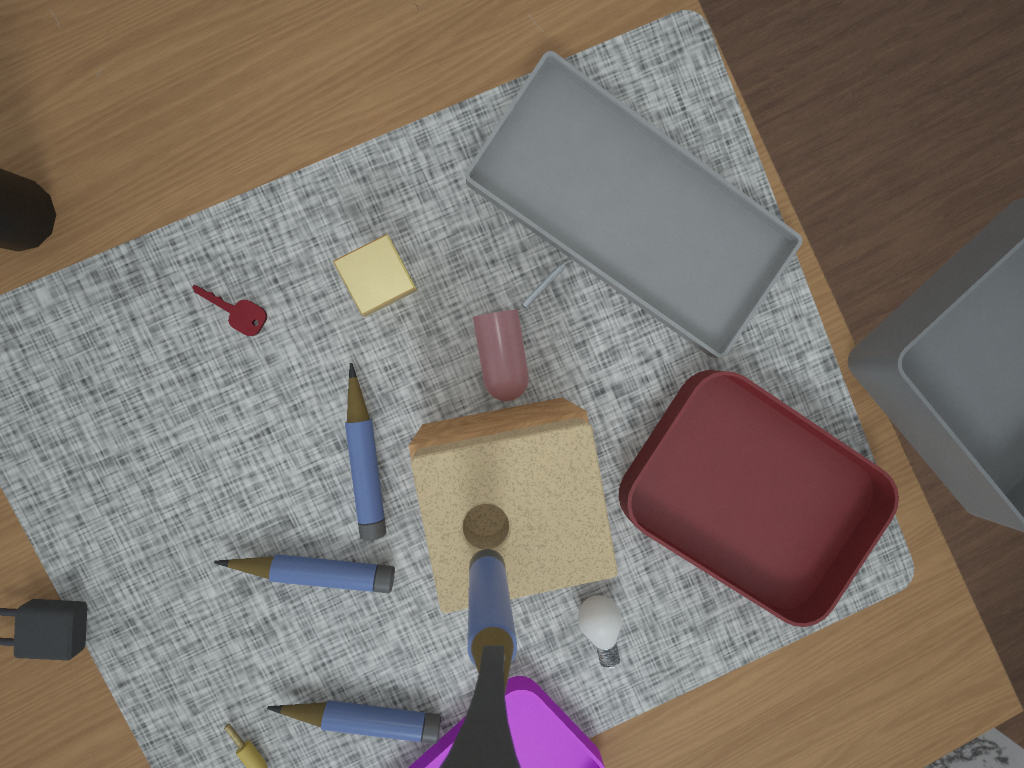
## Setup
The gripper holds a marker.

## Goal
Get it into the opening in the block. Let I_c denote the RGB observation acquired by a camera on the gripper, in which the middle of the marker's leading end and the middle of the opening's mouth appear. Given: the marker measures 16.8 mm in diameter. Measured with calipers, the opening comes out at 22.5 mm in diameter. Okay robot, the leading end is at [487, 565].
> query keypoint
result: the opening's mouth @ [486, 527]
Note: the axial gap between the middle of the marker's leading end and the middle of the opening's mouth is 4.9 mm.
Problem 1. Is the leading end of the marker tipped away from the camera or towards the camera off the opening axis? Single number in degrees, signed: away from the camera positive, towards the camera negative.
1
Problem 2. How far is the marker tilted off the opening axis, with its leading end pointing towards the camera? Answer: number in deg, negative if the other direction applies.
-1
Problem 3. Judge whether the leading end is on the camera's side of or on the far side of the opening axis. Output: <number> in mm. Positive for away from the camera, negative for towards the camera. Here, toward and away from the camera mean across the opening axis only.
17
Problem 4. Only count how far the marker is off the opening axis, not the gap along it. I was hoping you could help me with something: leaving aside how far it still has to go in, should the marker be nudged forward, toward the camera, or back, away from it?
forward
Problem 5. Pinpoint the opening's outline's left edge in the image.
[462, 529]
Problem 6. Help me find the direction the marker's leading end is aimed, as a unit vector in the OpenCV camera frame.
[-0.07, -0.04, 1.00]
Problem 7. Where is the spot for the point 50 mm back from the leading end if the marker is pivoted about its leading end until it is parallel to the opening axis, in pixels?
[490, 617]
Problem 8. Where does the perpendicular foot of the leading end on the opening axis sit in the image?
[486, 530]
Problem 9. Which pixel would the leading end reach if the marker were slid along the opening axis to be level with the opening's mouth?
[486, 561]
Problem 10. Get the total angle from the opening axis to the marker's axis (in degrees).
1°
